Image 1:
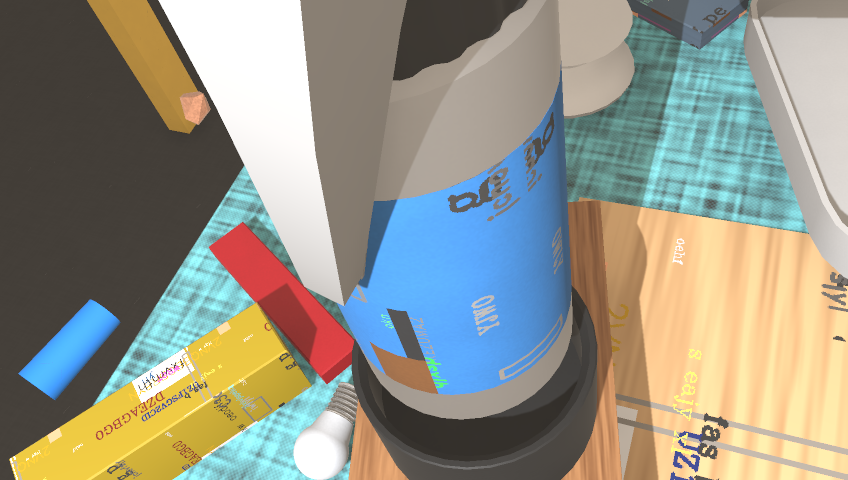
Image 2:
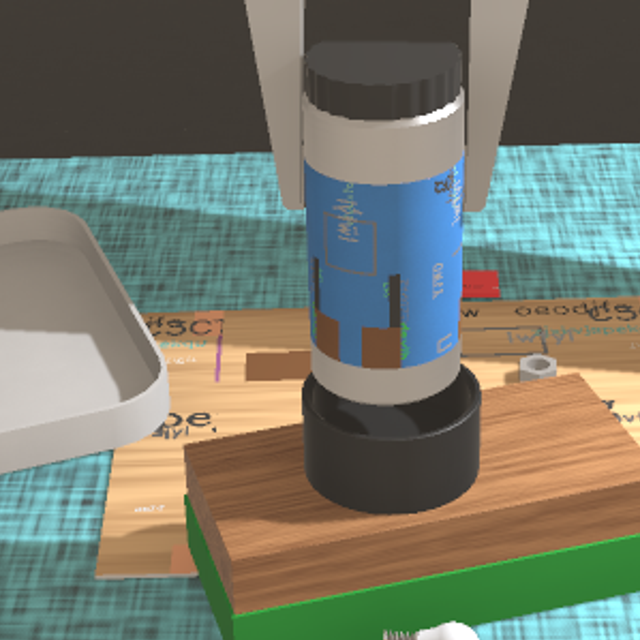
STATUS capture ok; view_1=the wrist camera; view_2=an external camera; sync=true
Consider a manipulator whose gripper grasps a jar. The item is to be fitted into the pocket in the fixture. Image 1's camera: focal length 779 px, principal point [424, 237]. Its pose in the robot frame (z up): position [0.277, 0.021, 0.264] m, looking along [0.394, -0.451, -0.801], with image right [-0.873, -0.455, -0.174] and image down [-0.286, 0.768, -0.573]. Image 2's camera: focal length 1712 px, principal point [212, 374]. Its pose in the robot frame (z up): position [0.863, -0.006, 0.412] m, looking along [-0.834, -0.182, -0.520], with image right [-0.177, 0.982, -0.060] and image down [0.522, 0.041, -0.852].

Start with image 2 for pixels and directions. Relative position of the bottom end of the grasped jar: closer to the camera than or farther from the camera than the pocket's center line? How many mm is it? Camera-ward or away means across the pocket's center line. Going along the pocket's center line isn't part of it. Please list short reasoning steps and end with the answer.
Image 2: bottom at [385, 368], pocket at [390, 390]
Image 1: bottom at [466, 323], pocket at [471, 347]
Let g be the gap along the axis, d the offset away from image 2's camera, and s the offset to the right in image 2
s ≈ -1.8 mm
In image 2 it looks 7.8 mm out along the axis: 0.85 g + 0.53 d = 7.8
In image 1 it looks 0.5 mm across the axis (right is positive): 0.83 d - 0.56 s = 0.5
Solving: g = 9.6 mm, d = -0.6 mm
=> closer, 0.6 mm

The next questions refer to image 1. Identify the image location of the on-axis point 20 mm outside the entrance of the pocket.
[460, 308]

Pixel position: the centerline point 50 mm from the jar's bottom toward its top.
[434, 202]

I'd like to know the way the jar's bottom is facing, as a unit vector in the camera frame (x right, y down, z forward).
[0.17, 0.57, 0.80]

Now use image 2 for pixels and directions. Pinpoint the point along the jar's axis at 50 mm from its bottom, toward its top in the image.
[384, 244]

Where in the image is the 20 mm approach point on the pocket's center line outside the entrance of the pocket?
[390, 342]

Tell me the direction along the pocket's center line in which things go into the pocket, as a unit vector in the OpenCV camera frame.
[0.06, 0.85, 0.52]

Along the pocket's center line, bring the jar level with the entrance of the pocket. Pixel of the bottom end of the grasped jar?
[385, 391]

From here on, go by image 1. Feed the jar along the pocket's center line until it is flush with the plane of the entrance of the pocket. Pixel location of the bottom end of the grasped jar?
[471, 340]
